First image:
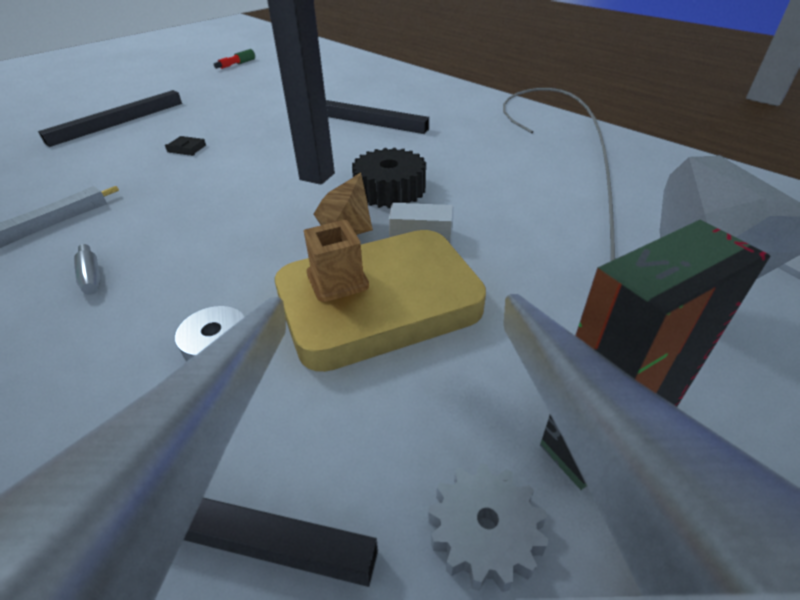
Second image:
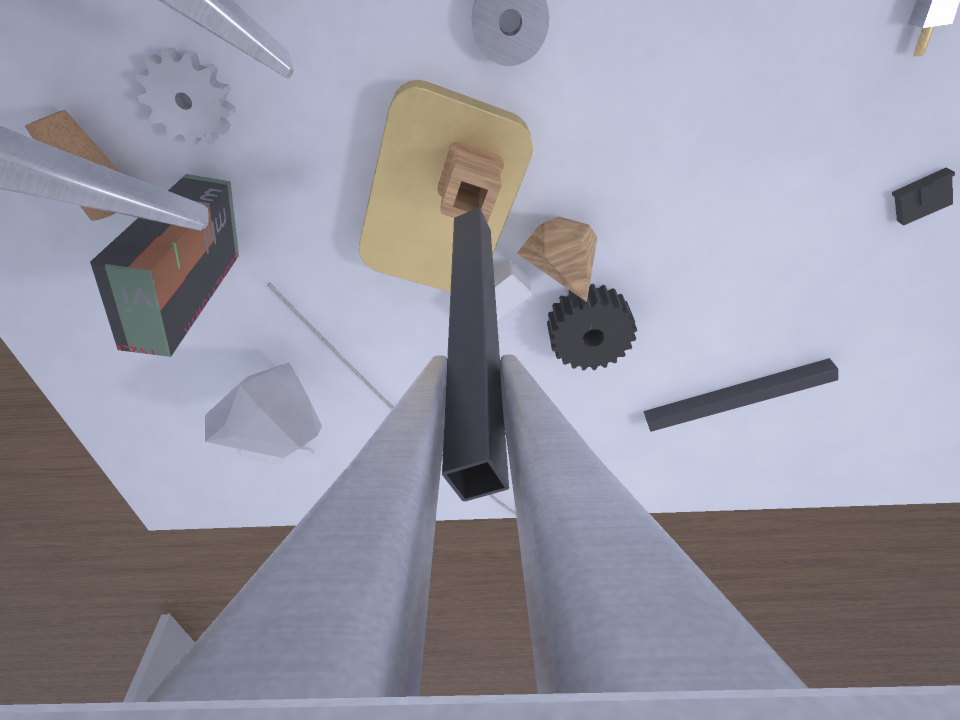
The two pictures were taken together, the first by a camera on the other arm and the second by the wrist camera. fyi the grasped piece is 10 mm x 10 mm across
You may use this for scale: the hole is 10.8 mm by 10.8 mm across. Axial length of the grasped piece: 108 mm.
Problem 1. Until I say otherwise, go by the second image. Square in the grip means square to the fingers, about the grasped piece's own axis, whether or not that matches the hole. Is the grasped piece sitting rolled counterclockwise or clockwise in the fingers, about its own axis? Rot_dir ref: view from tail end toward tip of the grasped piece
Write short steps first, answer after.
Across its tip, its midline runs from [459, 230] to [485, 219]
Square in the fingers, that would run from [457, 225] to [486, 224]
So it's rolled about 24° counterclockwise
So: Counterclockwise
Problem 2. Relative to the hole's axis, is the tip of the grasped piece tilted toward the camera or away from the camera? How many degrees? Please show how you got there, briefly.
If it were straight, the grasped piece would be seen about 26° from end-on
It's seen about 26° from end-on
Its tail end leans 26 - 26 = 0°
So: 0°
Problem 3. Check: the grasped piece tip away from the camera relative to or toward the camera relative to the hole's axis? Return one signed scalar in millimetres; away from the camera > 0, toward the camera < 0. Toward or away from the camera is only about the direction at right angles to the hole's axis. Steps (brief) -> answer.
The second image: tip at [472, 225], hole at [470, 198]
The first image: tip at [317, 176], hole at [331, 236]
Let g be the gap along the axis, d the offset away from the second image's camera, and s the offset to the right in the second image
s ≈ 0.6 mm
In the second image it looks 8.8 mm out along the axis: 0.39 g + 0.92 d = 8.8
In the first image it looks 22.5 mm out along the axis: 0.83 g + 0.29 d + 0.48 s = 22.5
Solving: g = 27.5 mm, d = -2.1 mm
So: -2.1
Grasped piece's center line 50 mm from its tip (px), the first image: [294, 24]
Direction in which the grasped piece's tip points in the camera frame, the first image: [0.02, 0.74, 0.67]
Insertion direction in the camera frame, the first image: [0.02, 0.74, 0.67]
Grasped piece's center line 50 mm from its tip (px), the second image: [473, 306]
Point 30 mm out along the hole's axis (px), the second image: [470, 233]
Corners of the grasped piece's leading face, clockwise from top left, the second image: [453, 218], [479, 206], [491, 231], [465, 242]
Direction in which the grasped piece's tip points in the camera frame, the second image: [-0.02, -0.64, 0.77]
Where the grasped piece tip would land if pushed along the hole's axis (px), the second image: [472, 193]
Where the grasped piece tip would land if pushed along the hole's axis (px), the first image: [326, 237]
